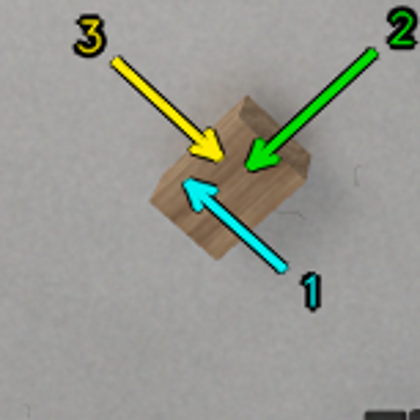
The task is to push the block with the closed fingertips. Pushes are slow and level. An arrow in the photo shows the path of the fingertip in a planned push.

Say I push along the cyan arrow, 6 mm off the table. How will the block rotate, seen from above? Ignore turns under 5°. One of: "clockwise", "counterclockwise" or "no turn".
clockwise
